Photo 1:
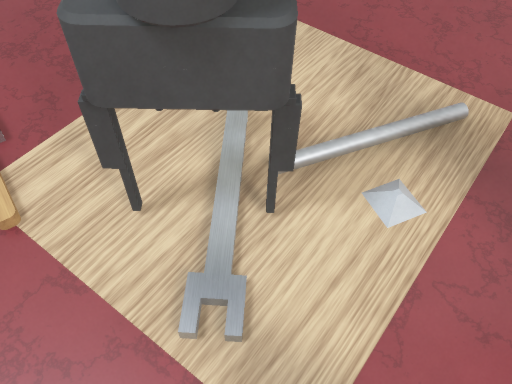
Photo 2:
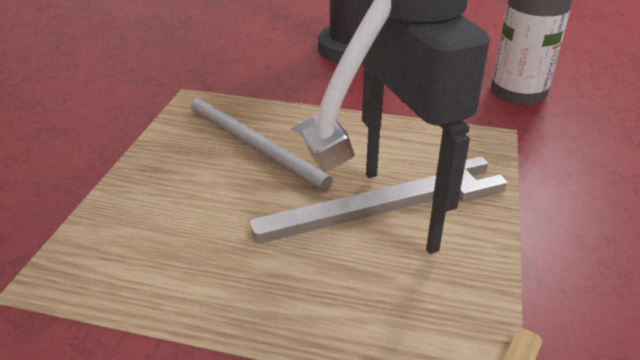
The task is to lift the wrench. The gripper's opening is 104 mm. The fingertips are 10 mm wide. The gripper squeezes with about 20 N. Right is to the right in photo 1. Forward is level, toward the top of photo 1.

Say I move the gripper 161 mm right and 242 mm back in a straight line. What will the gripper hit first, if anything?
The wrench
